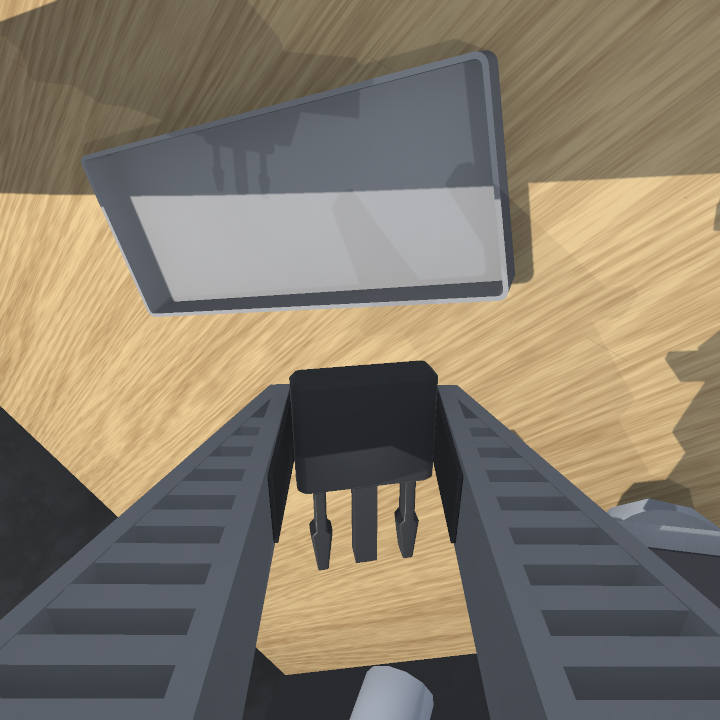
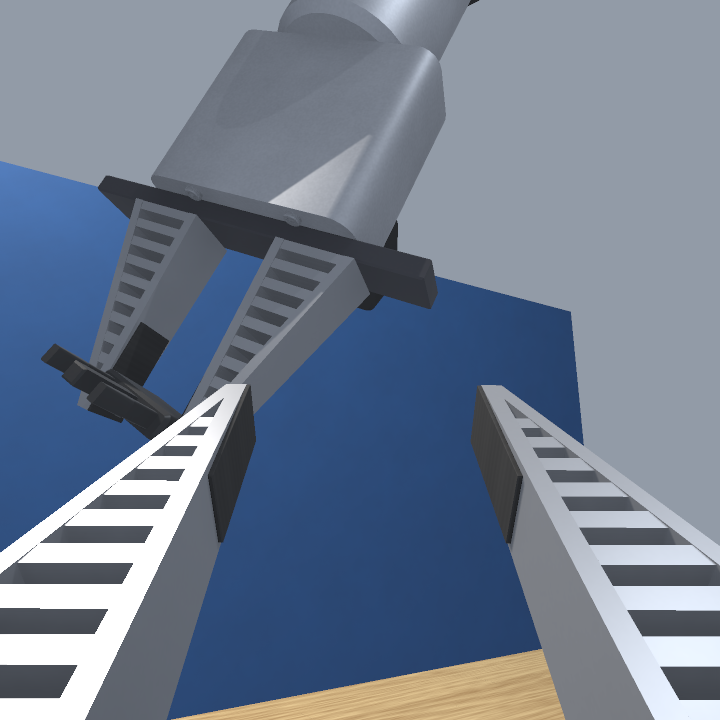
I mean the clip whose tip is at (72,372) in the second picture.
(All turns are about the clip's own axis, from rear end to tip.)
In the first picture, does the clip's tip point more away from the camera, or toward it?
away
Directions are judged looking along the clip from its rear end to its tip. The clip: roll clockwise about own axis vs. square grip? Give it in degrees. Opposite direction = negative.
-10
